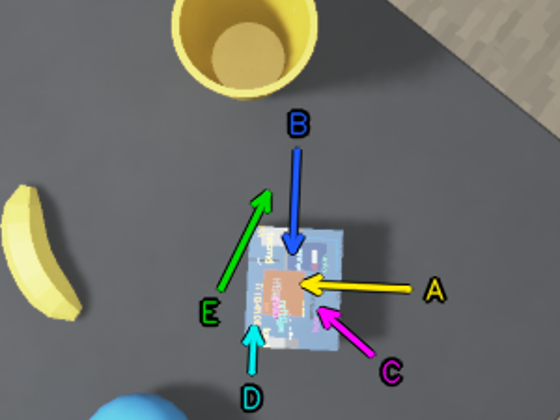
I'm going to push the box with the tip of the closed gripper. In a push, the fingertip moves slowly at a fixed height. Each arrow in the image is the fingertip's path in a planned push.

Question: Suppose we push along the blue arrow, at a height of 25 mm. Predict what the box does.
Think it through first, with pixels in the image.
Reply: The push goes from (297, 150) to (292, 251).
In the image, it goes mostly down.
The center of mass is at (292, 285).
The push's line passes through the center of mass.
Pushing down, through the center of mass, slides it with almost no turn.
Answer: It slides along with almost no turn.
